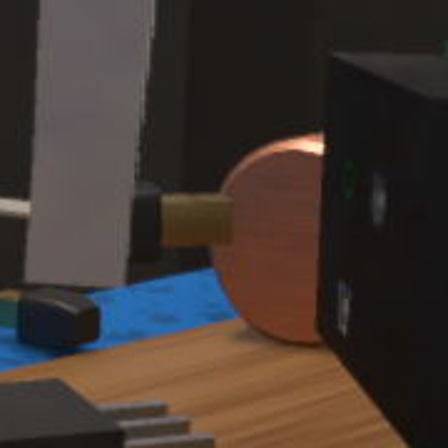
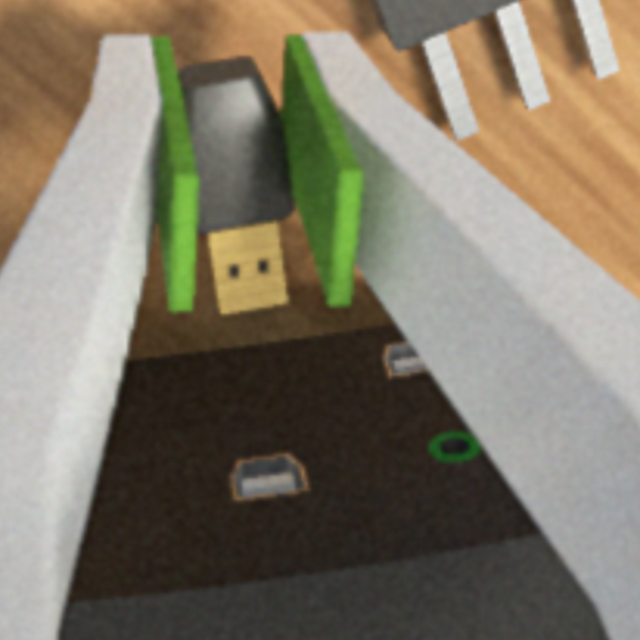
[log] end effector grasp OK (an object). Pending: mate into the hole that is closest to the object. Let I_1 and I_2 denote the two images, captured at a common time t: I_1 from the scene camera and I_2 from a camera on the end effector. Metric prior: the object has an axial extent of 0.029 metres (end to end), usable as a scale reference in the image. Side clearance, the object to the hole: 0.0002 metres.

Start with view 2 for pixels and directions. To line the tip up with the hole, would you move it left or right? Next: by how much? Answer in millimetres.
0.3 mm right

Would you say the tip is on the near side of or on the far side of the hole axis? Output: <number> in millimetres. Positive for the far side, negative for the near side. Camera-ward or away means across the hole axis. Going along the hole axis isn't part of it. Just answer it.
+3.2

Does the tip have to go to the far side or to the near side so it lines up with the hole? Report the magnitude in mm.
3.2 mm to the near side

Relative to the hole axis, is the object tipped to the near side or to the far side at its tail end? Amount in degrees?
1° to the far side

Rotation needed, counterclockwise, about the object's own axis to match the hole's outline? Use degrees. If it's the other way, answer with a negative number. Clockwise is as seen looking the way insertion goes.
0

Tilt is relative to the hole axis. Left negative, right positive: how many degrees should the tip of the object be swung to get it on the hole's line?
-3°

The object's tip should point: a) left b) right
a
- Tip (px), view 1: (228, 219)
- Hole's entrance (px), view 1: (378, 201)
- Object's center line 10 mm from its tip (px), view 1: (168, 221)
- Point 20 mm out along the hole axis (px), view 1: (259, 200)
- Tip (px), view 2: (250, 296)
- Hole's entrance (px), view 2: (267, 476)
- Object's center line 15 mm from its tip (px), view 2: (234, 185)
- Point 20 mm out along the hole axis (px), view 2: (257, 344)
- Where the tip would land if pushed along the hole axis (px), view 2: (264, 462)
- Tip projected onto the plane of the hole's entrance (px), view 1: (377, 220)

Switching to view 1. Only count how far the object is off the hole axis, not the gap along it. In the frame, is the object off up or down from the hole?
down

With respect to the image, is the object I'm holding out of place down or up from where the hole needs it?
down

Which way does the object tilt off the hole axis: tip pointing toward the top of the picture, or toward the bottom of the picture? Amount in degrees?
2° up

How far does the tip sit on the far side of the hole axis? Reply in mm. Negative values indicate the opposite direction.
+0.5
